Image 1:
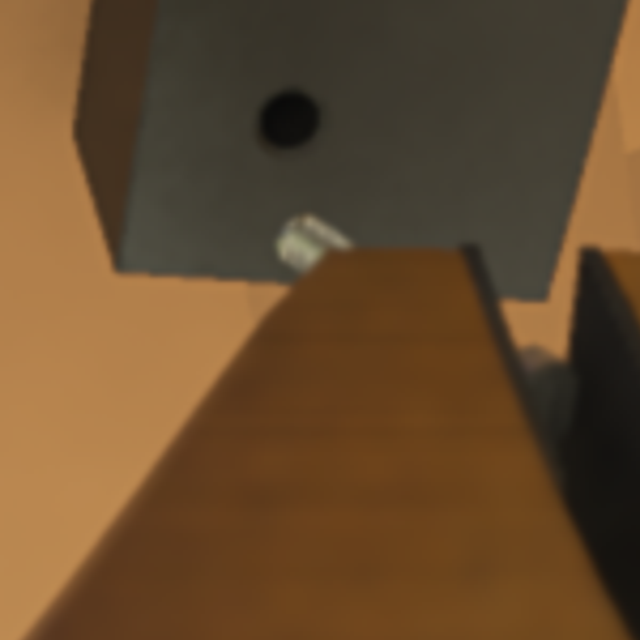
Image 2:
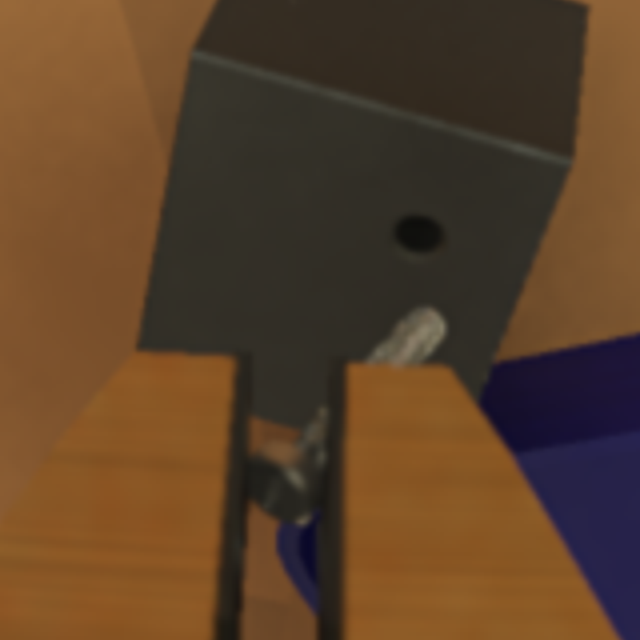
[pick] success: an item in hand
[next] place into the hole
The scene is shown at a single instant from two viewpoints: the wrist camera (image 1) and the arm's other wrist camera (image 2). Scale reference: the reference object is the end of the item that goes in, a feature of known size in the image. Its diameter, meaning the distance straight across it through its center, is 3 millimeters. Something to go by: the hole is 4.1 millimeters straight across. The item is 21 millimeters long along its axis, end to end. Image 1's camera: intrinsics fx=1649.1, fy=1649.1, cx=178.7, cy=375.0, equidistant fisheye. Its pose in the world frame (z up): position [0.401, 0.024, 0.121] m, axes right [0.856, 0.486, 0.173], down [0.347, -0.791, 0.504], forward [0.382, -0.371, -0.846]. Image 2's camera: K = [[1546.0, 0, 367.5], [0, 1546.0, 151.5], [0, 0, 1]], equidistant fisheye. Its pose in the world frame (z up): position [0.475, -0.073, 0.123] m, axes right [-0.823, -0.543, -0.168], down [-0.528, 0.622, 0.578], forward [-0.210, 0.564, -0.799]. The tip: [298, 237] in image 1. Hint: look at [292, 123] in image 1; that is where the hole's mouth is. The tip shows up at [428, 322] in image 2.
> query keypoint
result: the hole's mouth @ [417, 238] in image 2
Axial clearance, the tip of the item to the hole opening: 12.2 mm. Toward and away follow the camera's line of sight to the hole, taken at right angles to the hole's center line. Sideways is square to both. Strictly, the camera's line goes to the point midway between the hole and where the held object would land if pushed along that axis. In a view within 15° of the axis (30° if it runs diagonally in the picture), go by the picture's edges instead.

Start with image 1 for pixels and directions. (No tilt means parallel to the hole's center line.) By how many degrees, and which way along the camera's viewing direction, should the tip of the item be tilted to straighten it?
12.3° away from the camera

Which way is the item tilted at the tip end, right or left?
Left

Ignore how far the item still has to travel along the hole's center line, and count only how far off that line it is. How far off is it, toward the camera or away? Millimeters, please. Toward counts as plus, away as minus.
-1 mm

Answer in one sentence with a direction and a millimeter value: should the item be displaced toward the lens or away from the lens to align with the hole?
It should be displaced 1 mm toward the lens.
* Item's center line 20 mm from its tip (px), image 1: [525, 402]
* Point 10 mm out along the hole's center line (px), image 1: [331, 186]
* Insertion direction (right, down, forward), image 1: [-0.17, -0.50, 0.85]
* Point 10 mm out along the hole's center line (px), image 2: [399, 318]
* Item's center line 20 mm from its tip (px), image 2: [285, 481]
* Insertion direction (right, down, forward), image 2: [0.17, -0.58, 0.80]
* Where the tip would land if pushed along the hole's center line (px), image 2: [449, 223]
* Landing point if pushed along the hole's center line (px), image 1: [253, 156]
